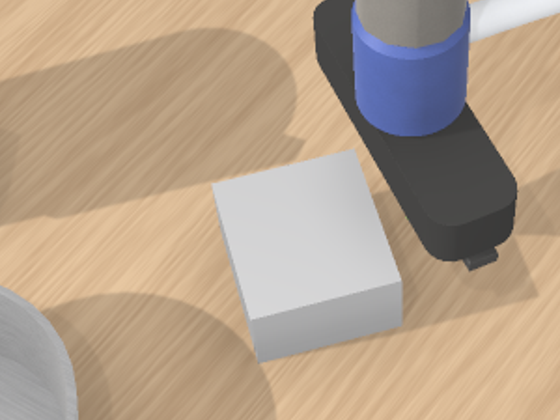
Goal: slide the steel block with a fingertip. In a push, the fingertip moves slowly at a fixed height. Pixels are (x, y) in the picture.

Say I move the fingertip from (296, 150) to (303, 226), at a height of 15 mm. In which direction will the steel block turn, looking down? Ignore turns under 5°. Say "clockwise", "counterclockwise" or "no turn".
no turn
